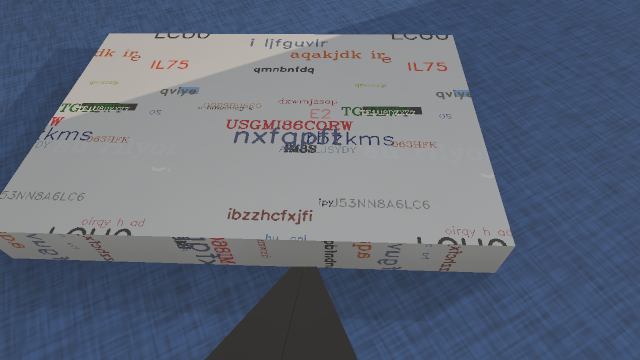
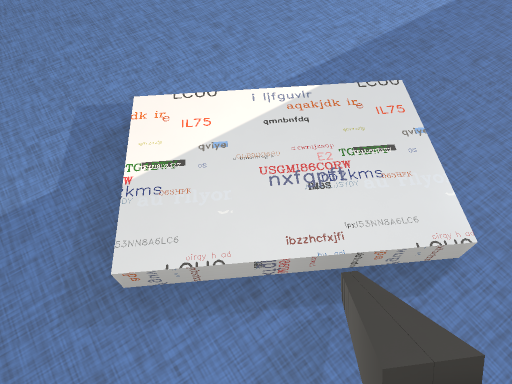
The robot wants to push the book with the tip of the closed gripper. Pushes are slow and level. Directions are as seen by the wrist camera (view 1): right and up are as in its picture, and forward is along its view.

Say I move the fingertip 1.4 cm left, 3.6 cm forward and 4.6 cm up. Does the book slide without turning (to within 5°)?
Yes
